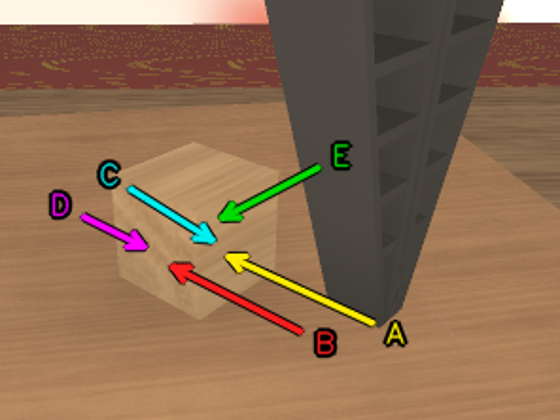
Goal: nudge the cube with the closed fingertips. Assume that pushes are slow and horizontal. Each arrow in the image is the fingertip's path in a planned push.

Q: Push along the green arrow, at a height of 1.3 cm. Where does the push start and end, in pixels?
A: From (318, 167) to (222, 217)

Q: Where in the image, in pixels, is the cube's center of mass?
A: (196, 225)

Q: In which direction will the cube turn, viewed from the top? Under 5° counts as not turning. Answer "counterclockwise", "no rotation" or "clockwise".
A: no rotation
